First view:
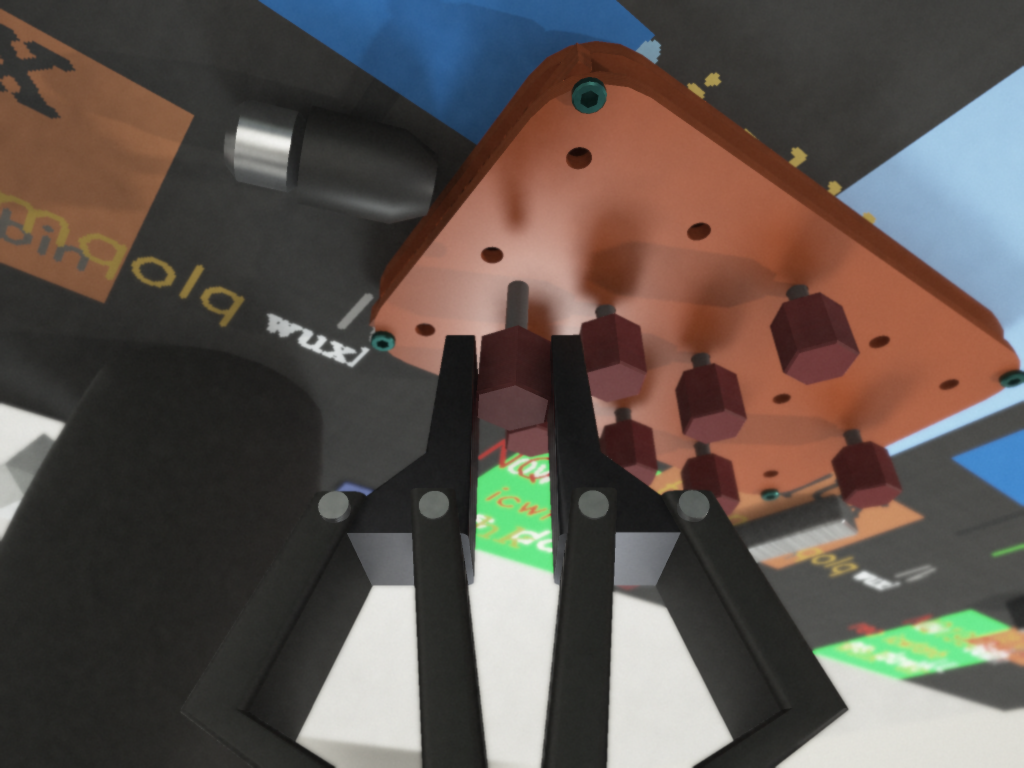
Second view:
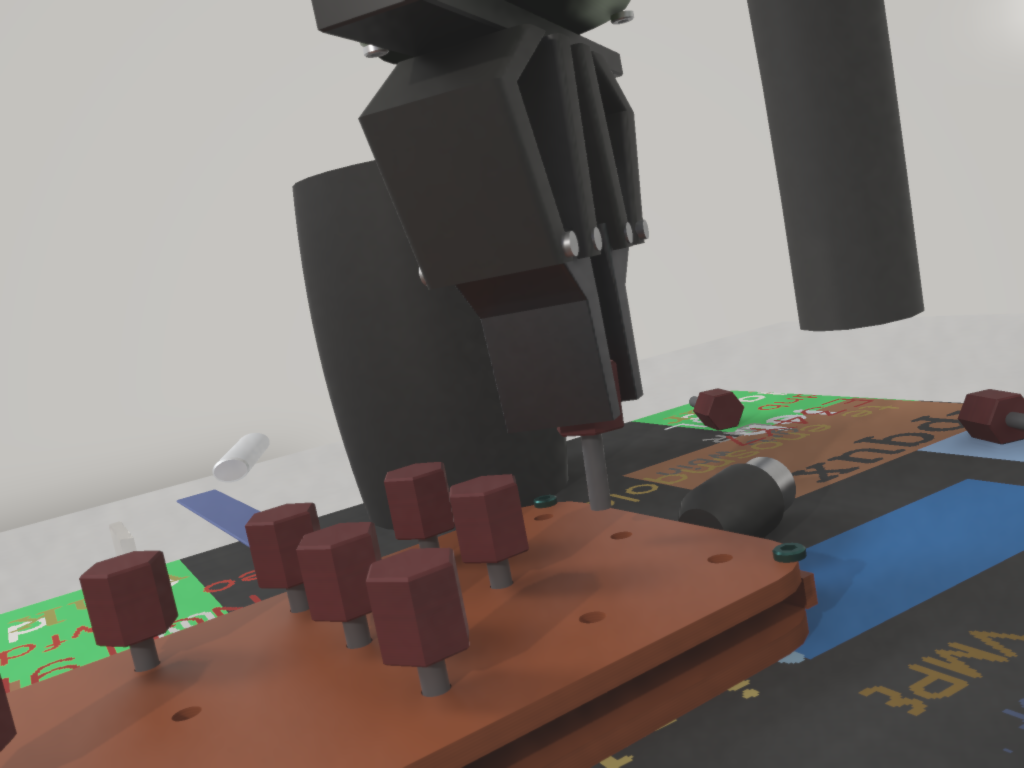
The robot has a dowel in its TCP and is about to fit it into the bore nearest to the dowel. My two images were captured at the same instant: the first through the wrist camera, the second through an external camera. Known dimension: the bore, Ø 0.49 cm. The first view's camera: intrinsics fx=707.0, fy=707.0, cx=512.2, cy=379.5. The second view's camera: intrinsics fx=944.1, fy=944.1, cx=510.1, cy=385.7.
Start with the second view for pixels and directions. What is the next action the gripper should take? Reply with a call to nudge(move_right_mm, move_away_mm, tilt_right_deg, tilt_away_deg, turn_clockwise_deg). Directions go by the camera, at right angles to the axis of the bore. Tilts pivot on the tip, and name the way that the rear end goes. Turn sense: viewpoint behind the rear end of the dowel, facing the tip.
nudge(3.3, 4.8, -2, -2, 0)
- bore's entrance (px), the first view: (492, 255)
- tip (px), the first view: (518, 288)
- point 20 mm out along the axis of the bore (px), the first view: (490, 325)
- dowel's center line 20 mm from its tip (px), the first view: (514, 361)
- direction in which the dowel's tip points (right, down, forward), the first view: [0.04, -0.79, 0.62]
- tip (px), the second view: (601, 507)
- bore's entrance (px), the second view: (621, 535)
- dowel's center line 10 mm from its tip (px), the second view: (594, 462)
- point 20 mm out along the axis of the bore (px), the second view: (606, 448)
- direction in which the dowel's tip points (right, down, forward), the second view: [0.14, 0.98, 0.11]
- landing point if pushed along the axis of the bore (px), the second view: (607, 544)
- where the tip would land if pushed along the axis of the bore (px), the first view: (518, 260)
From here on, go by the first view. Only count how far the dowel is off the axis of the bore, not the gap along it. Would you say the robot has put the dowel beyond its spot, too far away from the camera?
Yes
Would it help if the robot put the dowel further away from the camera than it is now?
No
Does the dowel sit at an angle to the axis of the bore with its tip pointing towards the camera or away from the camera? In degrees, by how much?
1 degree away
